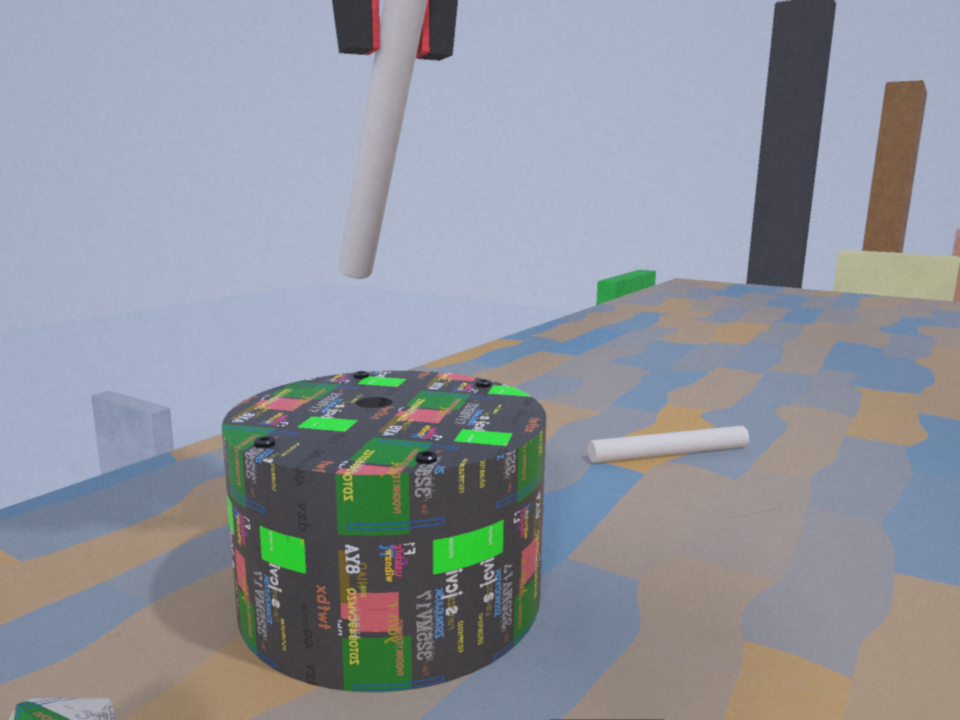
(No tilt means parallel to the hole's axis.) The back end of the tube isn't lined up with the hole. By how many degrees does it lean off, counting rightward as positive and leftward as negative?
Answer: +11°
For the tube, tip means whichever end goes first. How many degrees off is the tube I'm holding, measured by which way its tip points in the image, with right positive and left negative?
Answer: -11°
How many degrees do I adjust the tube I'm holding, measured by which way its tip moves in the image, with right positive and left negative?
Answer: 11°
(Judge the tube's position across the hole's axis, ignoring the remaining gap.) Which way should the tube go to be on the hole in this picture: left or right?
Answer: right
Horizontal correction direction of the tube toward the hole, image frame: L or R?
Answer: R
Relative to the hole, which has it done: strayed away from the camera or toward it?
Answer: away
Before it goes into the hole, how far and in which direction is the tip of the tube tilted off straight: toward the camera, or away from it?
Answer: 20° away from the camera
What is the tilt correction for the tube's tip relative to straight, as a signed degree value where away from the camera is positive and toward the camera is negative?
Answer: -20°
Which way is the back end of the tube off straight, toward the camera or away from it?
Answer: Toward the camera, by 20°.
